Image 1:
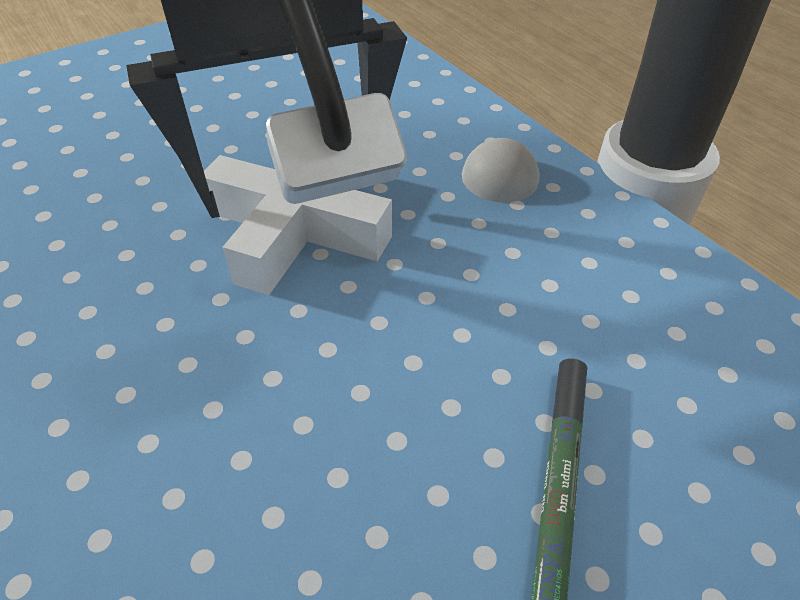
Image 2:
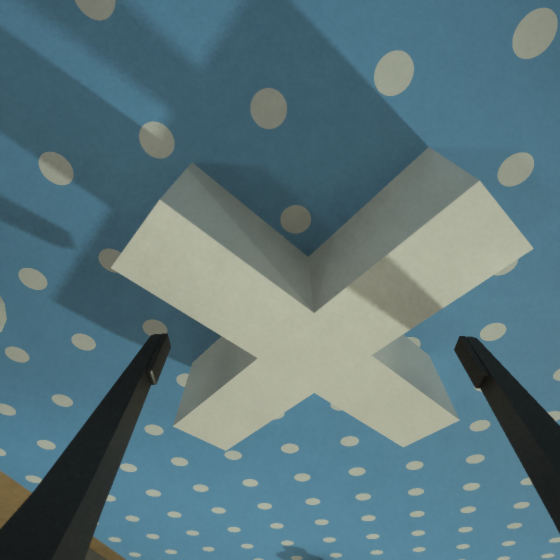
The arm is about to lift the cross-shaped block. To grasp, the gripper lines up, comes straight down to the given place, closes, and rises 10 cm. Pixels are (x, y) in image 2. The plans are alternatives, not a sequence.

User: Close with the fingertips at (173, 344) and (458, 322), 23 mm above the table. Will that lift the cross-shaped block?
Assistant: Yes.

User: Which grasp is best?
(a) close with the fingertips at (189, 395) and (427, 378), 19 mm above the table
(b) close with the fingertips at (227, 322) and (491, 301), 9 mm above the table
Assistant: (b)

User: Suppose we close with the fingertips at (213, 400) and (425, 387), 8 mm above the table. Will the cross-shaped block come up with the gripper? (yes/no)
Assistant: no

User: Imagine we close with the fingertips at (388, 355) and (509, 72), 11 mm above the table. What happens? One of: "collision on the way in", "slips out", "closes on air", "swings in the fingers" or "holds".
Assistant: collision on the way in

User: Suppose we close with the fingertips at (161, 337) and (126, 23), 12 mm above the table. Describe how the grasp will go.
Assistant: It slips out as the fingers close.

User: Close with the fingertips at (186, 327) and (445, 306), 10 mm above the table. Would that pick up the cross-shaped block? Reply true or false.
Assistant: true

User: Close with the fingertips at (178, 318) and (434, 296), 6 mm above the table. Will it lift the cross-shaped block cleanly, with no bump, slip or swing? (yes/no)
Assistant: yes

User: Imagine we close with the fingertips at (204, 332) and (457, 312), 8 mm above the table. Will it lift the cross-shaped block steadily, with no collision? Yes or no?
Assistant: Yes

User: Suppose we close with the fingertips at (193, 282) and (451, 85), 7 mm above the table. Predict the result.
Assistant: It's held firmly, and lifts cleanly.
